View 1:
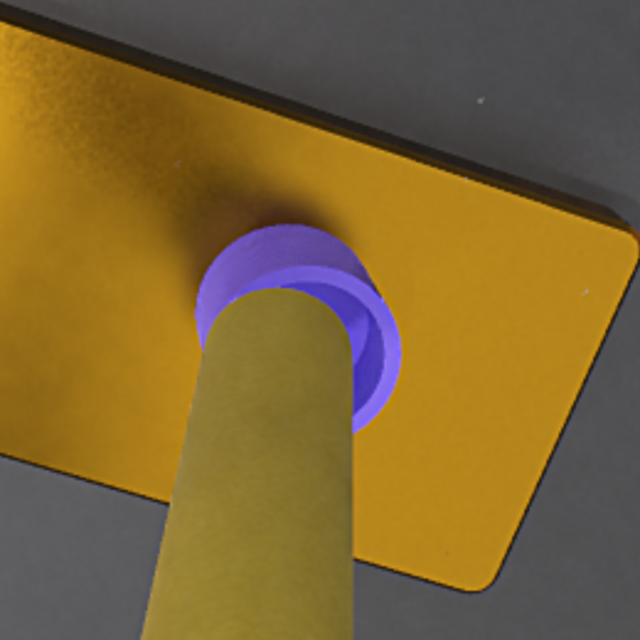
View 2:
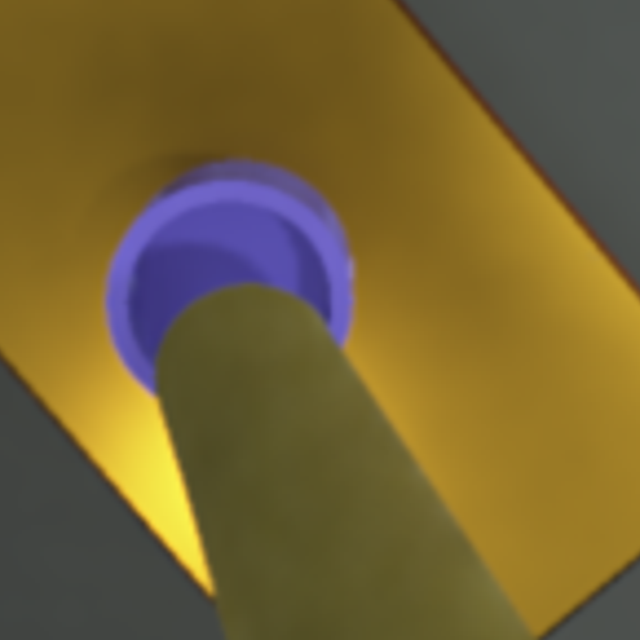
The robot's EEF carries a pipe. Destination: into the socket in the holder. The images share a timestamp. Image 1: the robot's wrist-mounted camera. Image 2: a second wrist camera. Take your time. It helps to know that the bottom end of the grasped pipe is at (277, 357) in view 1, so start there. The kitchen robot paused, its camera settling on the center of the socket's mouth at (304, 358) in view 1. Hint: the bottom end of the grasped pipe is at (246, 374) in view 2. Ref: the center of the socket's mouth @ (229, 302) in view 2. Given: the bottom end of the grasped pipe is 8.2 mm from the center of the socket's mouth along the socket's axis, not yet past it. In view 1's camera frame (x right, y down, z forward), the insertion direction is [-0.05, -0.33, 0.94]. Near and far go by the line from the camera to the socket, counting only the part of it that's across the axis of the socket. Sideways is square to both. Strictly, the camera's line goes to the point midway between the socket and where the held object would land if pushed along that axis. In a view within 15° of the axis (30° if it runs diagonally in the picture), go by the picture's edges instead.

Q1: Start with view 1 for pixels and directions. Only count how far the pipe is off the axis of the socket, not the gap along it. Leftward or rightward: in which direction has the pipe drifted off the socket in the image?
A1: Leftward
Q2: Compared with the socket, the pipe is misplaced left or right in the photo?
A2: Left
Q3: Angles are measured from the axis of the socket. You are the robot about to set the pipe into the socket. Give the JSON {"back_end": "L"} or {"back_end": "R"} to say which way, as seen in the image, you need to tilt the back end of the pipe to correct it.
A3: {"back_end": "R"}
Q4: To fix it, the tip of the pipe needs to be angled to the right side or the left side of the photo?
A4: It needs to be angled to the left side.
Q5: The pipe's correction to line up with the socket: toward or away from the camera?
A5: Away
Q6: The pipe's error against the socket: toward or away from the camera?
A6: Toward
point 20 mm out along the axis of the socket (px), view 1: (331, 426)
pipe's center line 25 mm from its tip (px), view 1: (267, 456)
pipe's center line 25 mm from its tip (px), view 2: (285, 456)
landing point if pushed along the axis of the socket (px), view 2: (250, 355)
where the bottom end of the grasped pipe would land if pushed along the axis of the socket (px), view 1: (268, 332)
